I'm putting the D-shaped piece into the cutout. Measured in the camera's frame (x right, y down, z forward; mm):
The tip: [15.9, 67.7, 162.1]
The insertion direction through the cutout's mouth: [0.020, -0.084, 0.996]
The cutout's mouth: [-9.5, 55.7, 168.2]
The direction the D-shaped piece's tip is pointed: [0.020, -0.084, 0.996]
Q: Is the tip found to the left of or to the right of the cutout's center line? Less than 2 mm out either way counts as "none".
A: right
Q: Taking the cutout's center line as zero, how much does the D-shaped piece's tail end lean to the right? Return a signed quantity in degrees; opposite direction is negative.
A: 0
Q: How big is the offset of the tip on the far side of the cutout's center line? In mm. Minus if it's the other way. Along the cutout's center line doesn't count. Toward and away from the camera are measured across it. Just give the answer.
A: +11.5
